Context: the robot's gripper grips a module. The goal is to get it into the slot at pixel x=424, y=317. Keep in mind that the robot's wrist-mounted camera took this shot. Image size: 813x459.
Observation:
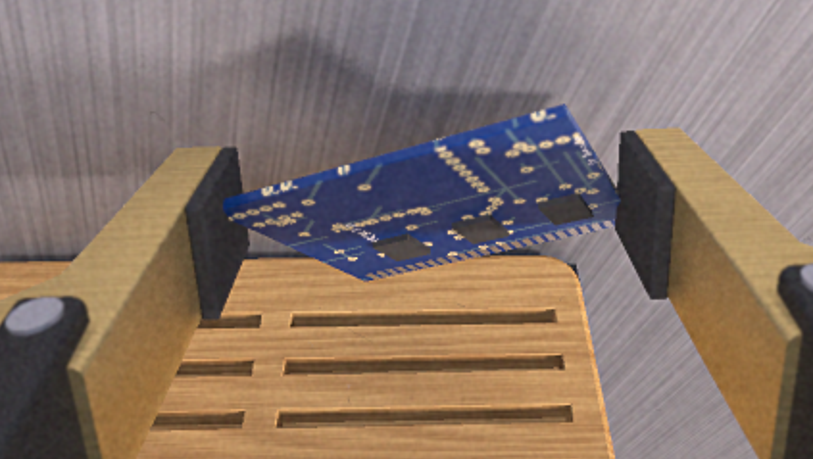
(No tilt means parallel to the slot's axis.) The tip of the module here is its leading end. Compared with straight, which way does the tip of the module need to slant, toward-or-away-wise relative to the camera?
Toward the camera
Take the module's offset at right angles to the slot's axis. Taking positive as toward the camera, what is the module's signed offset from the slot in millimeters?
-2.7 mm
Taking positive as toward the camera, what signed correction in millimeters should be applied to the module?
+2.7 mm
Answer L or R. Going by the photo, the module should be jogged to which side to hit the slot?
L
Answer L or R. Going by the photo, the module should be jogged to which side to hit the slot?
L
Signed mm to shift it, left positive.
11.6 mm
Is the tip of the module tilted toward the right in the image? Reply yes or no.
yes
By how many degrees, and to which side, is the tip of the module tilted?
23° to the right
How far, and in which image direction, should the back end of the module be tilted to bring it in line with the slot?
23° to the right
